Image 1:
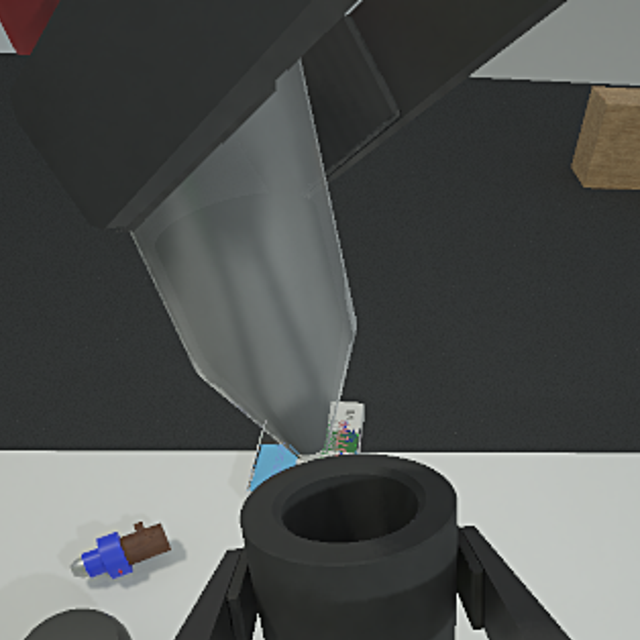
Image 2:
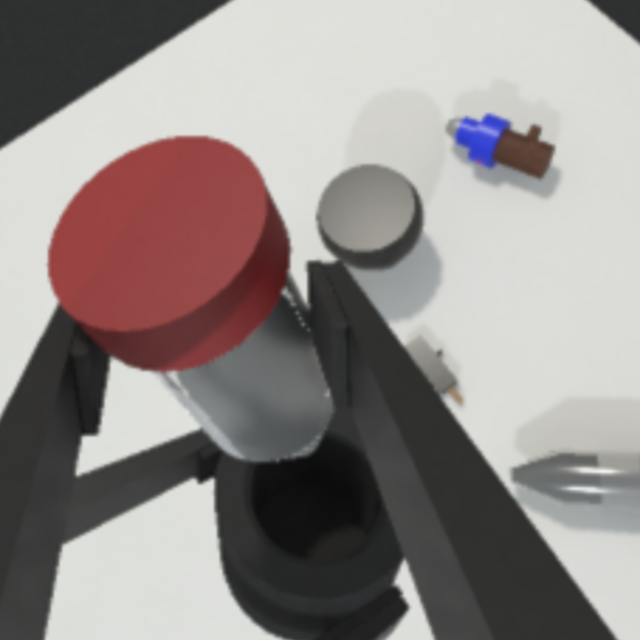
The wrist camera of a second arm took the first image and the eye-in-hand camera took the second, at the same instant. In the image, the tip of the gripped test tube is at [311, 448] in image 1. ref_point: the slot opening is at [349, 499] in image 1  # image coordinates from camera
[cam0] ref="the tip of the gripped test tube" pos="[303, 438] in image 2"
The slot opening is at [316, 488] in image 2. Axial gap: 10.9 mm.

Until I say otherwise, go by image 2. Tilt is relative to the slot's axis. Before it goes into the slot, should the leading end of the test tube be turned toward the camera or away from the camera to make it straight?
toward

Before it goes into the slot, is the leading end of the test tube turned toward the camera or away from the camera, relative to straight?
away

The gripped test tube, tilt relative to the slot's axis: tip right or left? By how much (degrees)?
17 deg right

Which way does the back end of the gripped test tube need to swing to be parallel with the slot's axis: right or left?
Right

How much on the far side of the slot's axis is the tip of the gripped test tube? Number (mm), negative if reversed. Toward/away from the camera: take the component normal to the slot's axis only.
4.7

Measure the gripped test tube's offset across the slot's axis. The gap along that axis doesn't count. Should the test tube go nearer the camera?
Yes
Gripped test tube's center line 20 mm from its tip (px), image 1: [279, 352]
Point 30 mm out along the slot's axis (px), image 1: [334, 339]
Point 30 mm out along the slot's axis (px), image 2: [325, 419]
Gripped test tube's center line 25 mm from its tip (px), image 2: [264, 382]
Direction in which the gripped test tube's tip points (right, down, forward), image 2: [0.30, 0.62, 0.72]
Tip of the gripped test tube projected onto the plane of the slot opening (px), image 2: [301, 462]
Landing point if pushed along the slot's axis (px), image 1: [318, 501]
